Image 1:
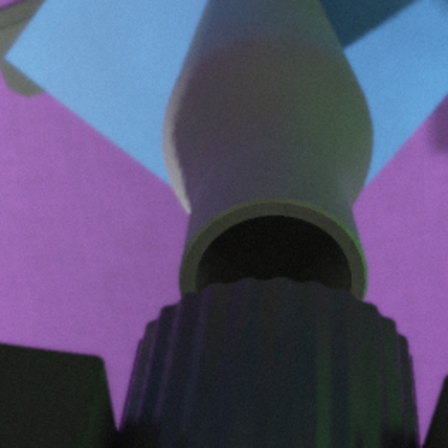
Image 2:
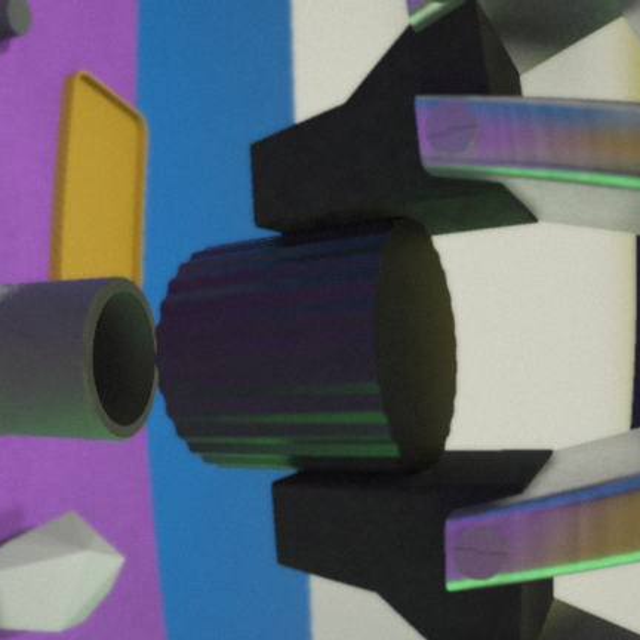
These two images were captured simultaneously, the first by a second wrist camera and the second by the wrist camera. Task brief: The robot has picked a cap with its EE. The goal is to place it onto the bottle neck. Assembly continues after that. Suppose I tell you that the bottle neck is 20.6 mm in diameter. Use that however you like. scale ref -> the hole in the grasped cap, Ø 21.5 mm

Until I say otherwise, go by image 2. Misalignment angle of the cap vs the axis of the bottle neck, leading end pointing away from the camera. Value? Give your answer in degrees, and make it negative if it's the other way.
16

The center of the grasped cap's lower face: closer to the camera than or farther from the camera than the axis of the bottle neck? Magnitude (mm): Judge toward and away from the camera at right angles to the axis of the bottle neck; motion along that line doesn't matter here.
1.5 mm closer

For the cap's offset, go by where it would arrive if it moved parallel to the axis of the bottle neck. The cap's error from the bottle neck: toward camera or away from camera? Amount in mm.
Toward camera, 1.5 mm.

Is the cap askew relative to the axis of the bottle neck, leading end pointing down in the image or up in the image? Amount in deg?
3° down

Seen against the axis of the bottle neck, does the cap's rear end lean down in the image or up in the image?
Up

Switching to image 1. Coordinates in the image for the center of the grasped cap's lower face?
[273, 371]

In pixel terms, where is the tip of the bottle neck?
[273, 285]

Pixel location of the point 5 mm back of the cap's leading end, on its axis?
[271, 415]

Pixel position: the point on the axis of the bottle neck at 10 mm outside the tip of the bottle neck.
[275, 336]

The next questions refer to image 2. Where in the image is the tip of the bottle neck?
[126, 358]

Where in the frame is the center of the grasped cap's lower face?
[227, 356]

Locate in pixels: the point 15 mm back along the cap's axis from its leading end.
[345, 348]

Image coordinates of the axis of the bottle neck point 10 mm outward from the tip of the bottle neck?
[200, 357]

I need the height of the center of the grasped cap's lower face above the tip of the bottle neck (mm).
14.0

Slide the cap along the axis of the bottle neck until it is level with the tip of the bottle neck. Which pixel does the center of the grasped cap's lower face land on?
[121, 357]

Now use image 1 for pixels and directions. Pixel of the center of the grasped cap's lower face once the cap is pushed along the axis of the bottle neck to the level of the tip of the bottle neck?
[271, 296]
